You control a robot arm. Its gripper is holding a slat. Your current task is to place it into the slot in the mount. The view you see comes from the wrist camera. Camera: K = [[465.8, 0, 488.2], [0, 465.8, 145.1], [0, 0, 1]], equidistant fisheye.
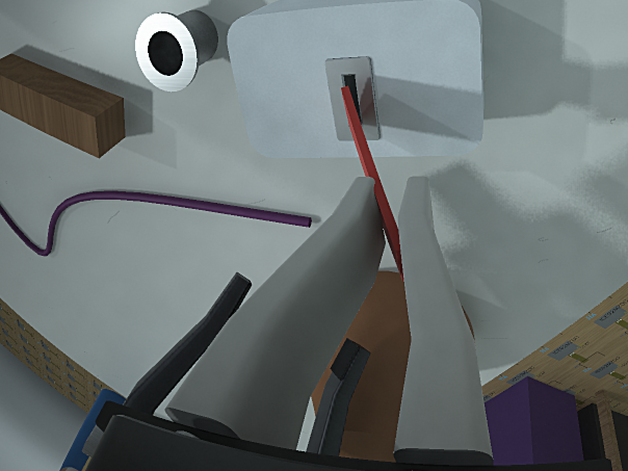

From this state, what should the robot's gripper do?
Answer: Swing the slat's back end 24° to the left and 20° toward the top of the picture, pivoting on its tip. Then slide it straight in.
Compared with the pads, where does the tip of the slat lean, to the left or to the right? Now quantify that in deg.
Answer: 24° left
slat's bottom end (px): (348, 105)
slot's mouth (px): (352, 101)
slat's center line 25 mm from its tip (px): (365, 158)
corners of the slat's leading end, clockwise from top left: (340, 87), (348, 85), (355, 122), (348, 124)
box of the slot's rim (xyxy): [343, 75, 361, 125]
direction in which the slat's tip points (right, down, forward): [-0.41, -0.70, 0.59]
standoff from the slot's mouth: 4 mm
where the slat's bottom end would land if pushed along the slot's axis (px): (351, 101)
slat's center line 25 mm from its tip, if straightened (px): (325, 139)
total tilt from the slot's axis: 32°
